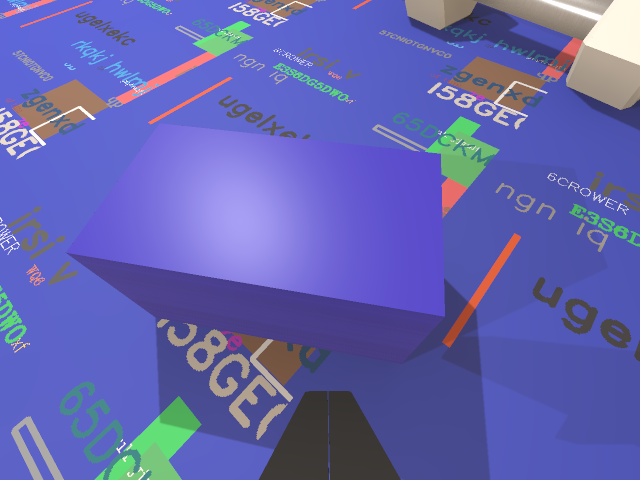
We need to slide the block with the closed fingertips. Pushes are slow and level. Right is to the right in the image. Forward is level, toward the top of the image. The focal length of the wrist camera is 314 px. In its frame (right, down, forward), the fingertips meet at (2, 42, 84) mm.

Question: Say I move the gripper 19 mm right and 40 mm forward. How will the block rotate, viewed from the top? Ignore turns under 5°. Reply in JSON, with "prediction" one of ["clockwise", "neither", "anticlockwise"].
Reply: {"prediction": "anticlockwise"}

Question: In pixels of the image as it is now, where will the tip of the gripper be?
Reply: (384, 264)

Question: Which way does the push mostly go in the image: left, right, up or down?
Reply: up

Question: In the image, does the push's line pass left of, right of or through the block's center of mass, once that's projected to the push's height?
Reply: Right of it

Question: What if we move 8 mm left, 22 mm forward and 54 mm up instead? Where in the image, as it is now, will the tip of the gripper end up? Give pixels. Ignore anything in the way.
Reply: (274, 207)

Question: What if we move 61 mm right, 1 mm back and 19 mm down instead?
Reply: (524, 410)

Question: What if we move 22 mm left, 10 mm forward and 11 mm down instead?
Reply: (256, 368)

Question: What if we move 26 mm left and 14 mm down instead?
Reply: (242, 404)
